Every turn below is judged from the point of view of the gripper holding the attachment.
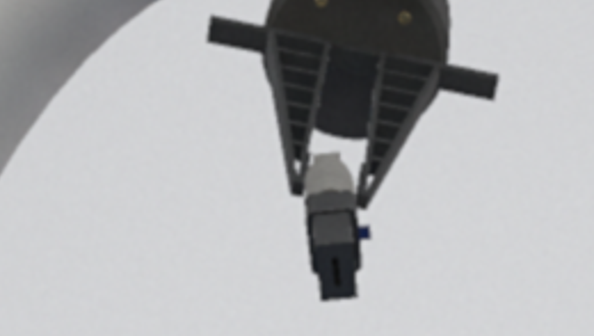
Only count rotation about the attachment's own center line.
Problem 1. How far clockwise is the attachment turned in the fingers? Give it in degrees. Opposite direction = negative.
16
